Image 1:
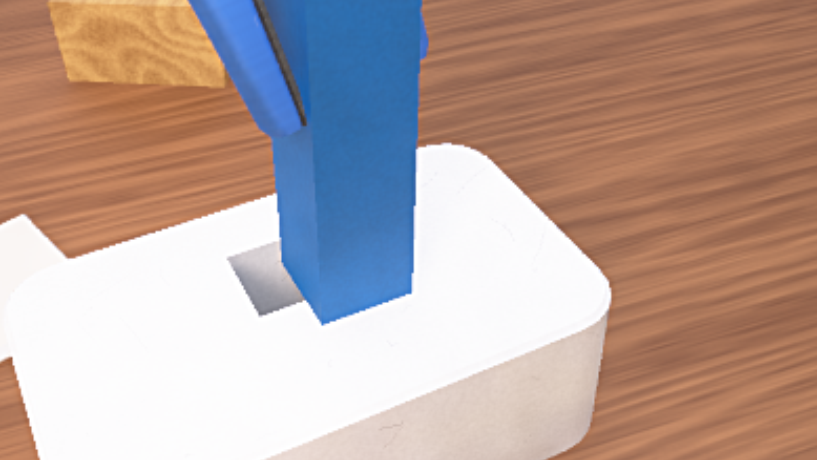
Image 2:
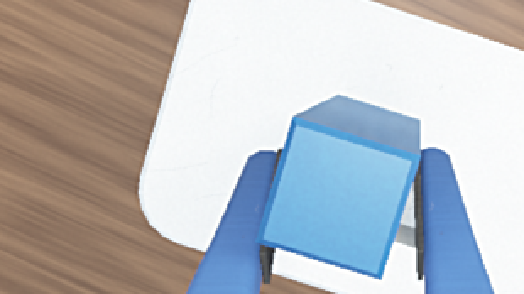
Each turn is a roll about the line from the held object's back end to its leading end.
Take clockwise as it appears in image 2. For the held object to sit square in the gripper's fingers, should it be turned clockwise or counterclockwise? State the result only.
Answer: Counterclockwise

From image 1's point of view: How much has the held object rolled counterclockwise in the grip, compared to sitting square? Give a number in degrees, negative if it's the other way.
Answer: -18

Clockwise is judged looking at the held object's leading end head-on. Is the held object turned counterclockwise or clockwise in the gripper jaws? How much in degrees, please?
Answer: Counterclockwise, 18°

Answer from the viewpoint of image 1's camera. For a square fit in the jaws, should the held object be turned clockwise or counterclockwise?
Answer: Counterclockwise
